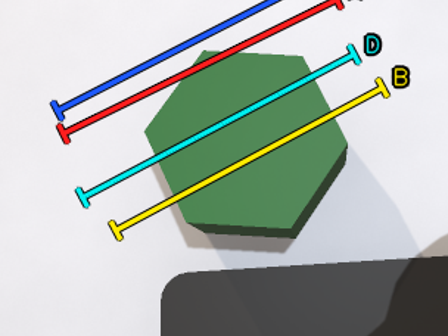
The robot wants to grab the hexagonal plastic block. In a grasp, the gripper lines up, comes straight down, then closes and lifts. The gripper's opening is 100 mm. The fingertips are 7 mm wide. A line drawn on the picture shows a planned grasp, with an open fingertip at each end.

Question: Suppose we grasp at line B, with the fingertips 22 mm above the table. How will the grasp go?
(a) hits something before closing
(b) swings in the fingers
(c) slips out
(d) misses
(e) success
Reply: e
